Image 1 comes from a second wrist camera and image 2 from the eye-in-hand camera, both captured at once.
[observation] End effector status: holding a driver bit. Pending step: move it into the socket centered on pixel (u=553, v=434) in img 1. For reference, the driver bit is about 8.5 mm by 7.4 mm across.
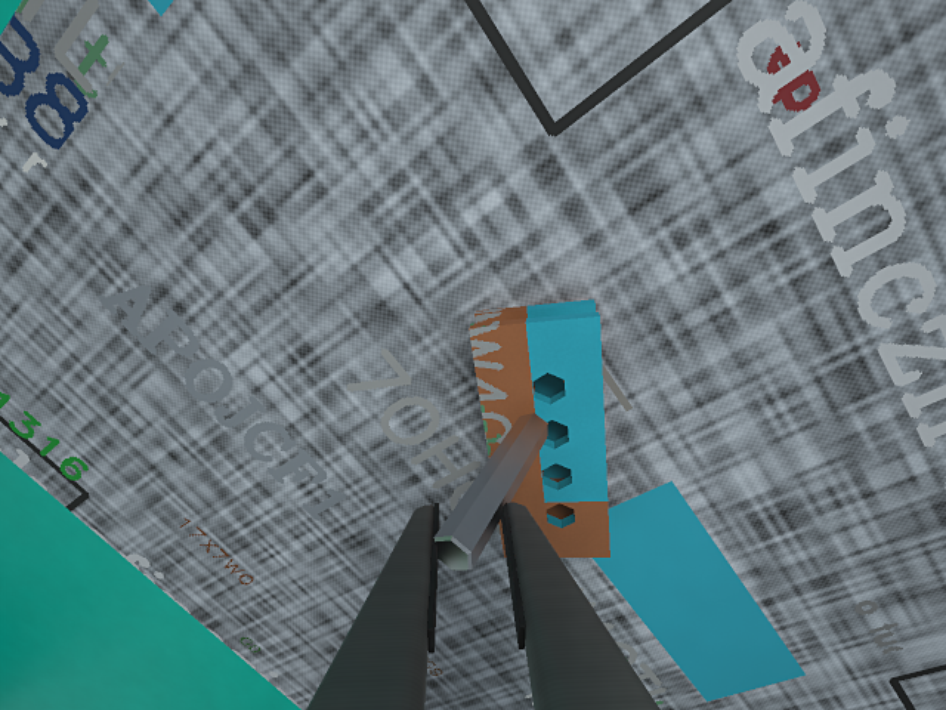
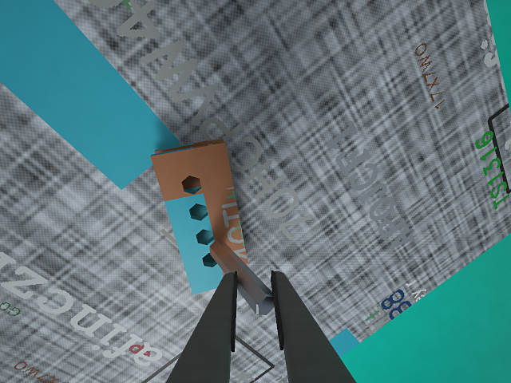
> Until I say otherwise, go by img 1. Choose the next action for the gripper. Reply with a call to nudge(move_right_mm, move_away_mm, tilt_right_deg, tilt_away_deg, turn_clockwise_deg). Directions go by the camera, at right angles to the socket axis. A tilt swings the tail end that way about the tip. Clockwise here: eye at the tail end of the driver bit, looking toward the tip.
nudge(4.8, 4.5, 19, -1, -8)
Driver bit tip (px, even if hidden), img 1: (533, 426)
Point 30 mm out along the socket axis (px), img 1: (557, 518)
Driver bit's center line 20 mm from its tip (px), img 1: (502, 475)
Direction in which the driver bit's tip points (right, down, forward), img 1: [0.44, -0.39, 0.81]
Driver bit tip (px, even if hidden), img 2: (216, 247)
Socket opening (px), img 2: (205, 237)
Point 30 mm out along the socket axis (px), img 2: (206, 279)
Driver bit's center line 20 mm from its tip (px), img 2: (235, 269)
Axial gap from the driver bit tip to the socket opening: 3 mm
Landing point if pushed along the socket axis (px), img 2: (216, 243)
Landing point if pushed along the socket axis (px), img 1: (534, 419)
